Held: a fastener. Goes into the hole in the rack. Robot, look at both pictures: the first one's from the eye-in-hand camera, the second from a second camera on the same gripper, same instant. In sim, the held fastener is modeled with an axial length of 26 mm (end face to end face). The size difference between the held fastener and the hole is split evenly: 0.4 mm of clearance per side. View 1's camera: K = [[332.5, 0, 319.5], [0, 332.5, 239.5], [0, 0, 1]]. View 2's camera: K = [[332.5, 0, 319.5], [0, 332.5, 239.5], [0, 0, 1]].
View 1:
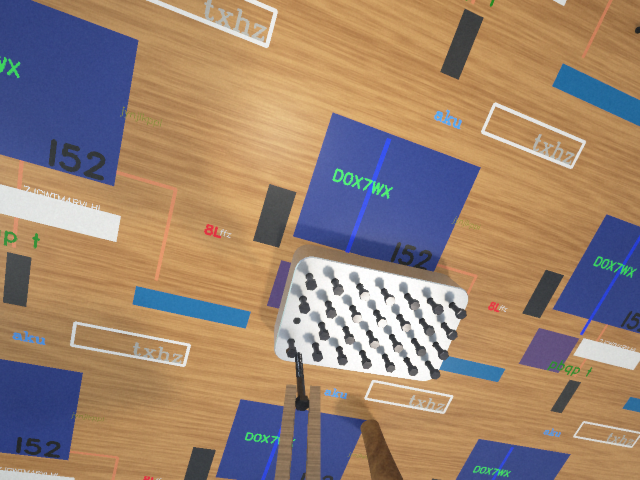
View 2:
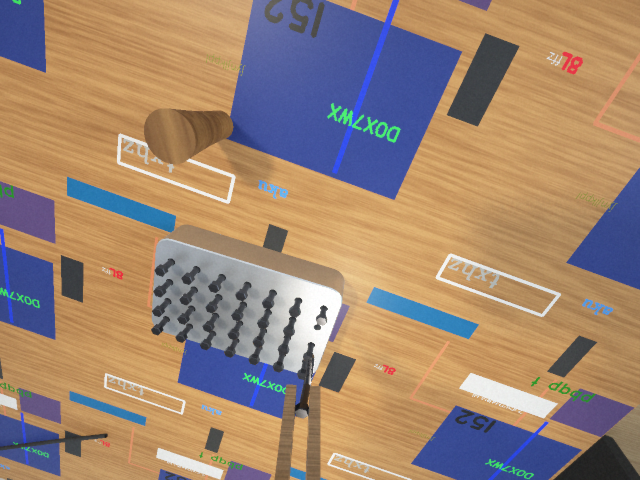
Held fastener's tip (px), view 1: [298, 354]
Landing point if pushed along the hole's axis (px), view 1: [295, 324]
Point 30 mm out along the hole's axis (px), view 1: [301, 361]
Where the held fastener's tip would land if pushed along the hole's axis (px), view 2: [319, 324]
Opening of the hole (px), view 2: [317, 327]
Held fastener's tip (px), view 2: [311, 360]
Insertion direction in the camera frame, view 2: [0.13, -0.41, 0.90]
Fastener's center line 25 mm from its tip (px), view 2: [302, 410]

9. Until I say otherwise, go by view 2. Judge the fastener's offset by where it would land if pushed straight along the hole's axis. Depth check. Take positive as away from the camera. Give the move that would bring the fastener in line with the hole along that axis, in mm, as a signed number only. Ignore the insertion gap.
+2.0

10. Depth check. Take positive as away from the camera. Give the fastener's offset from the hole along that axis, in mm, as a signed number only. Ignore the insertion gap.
-2.0
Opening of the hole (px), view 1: [296, 320]
